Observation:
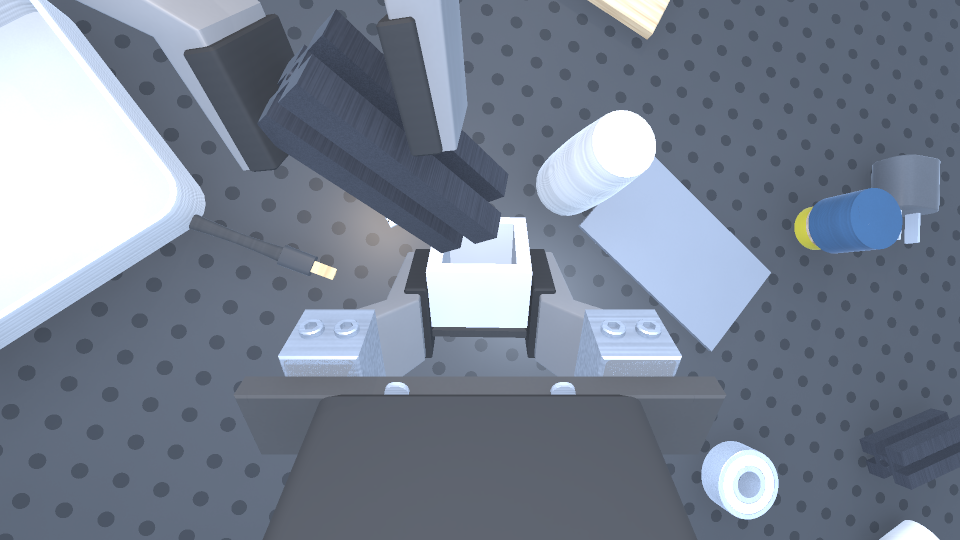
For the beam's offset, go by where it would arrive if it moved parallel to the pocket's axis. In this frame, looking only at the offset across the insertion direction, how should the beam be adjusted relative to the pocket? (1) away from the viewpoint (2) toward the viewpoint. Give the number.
1
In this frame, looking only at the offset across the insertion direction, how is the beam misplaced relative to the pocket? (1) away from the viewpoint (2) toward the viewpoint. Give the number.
2
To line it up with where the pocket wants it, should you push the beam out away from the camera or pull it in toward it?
Push out
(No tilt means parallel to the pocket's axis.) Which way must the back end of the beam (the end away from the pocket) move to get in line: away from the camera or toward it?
Away from the camera
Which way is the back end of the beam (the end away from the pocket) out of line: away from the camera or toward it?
Toward it
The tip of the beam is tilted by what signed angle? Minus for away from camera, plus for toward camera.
-17°
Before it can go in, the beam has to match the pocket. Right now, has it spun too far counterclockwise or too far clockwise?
clockwise
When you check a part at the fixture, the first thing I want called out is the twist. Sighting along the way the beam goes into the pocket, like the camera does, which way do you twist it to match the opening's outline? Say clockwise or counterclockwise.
counterclockwise
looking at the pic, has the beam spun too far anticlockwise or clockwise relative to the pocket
clockwise
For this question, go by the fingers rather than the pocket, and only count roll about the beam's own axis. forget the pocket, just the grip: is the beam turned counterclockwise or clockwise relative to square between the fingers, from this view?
clockwise
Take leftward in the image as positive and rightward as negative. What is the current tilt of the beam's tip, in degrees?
-40°
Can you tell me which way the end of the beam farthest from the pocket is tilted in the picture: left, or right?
Left
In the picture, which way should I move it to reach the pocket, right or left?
right
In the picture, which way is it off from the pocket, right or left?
left
